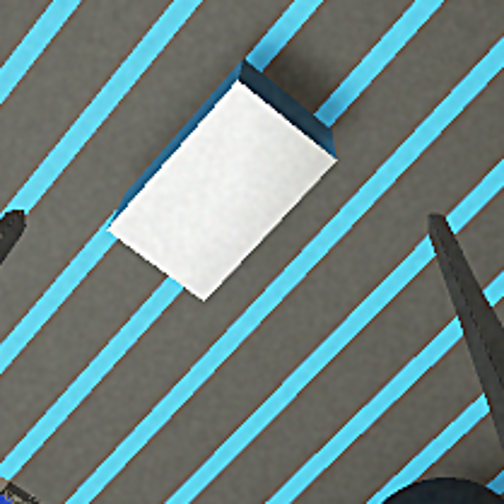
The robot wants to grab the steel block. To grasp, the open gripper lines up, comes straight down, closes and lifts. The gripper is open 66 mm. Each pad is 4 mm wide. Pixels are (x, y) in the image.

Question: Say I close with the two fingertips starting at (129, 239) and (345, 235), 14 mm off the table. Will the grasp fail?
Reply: Yes
